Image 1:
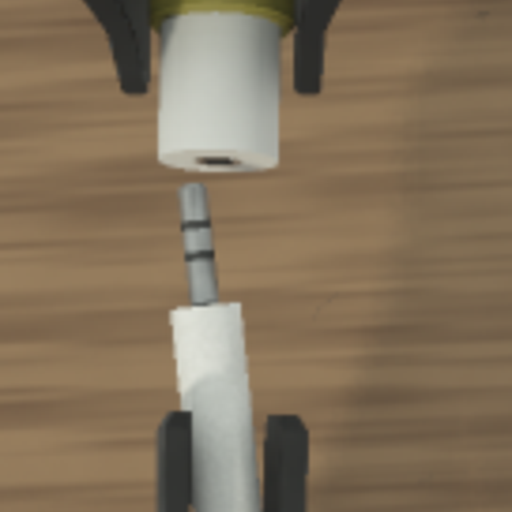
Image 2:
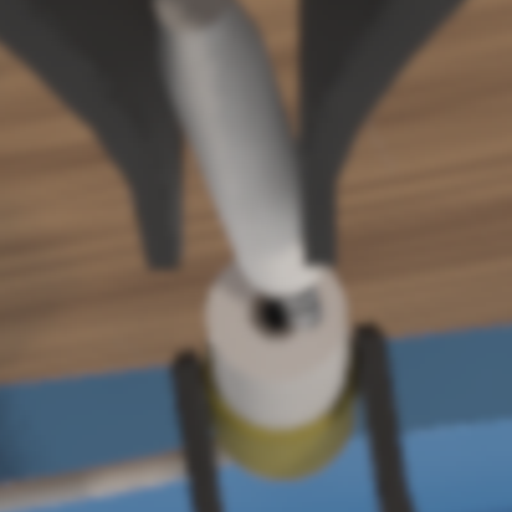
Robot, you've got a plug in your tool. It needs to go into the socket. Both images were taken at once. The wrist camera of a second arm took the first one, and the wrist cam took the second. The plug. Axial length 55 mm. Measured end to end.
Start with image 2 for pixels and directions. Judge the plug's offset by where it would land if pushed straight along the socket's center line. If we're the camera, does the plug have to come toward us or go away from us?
away from us
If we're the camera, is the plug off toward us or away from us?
toward us
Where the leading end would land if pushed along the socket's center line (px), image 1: (192, 157)
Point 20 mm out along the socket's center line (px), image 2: (270, 232)
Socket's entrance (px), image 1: (218, 161)
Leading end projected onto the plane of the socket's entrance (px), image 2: (307, 327)
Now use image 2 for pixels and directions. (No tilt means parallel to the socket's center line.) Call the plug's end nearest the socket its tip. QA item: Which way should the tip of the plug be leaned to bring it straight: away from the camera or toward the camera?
The tip should be leaned 4° away from the camera.
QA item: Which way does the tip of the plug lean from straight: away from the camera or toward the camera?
The tip leans 4° toward the camera.
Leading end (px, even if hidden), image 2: (307, 316)
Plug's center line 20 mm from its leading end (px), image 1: (210, 358)
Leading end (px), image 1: (191, 184)
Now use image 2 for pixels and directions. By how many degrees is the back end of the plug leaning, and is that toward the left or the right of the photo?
8°, toward the left.
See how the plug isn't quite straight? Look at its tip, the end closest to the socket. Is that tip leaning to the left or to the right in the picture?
Right
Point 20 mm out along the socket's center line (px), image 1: (213, 334)
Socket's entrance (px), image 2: (276, 313)
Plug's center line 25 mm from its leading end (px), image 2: (263, 195)
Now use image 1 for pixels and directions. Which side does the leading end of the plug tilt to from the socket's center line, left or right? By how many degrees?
8° left
